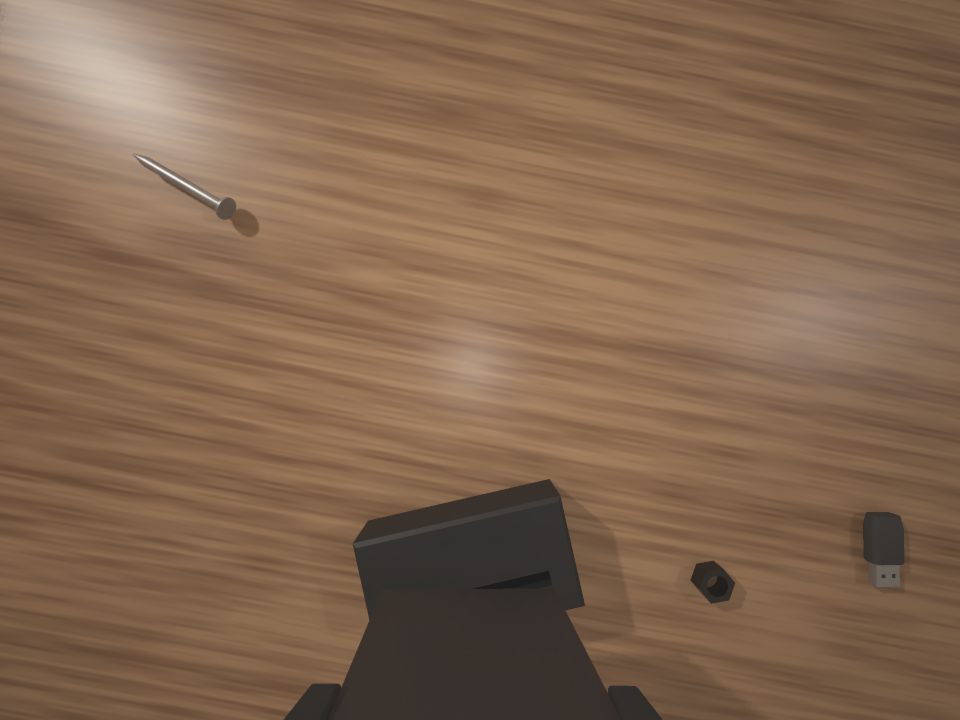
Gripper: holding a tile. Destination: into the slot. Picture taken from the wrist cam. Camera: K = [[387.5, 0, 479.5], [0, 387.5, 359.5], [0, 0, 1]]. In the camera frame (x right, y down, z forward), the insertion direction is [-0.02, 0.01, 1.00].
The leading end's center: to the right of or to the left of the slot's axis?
left
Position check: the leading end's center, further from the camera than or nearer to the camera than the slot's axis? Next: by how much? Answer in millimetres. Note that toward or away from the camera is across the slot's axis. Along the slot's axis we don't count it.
17 mm nearer
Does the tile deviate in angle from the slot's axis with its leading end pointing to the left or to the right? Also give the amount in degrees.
2.1° left
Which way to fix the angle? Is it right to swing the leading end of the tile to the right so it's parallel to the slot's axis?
yes
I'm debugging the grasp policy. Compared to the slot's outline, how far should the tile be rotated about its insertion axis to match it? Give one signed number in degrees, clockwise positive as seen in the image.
-13.7°
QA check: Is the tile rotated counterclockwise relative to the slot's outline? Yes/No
No
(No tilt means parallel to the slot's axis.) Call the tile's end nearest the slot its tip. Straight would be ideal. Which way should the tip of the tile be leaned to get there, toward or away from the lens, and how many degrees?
Toward the lens, 5.8°
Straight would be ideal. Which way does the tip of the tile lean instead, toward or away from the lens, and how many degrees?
Away from the lens, 5.8°
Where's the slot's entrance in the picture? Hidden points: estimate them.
(481, 594)
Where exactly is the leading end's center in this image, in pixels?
(468, 598)
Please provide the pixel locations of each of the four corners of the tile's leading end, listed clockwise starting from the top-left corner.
(382, 589), (554, 588), (554, 606), (381, 608)
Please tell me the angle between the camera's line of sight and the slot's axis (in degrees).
30.5
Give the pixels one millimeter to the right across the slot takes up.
2.2
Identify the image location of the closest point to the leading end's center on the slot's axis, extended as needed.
(483, 645)
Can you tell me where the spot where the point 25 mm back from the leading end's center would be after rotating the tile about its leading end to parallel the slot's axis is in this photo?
(467, 648)
